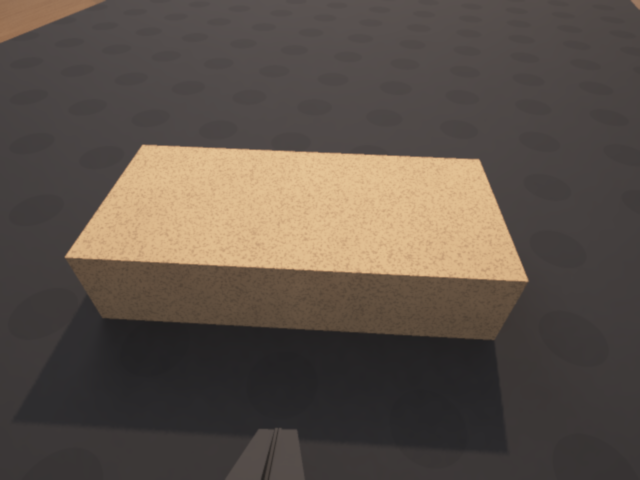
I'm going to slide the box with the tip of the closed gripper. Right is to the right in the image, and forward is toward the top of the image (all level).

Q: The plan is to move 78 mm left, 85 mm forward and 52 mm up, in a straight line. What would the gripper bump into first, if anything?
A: Nothing

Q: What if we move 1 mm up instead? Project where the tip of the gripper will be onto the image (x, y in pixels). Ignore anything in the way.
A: (278, 438)

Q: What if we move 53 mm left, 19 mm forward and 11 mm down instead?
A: (119, 390)
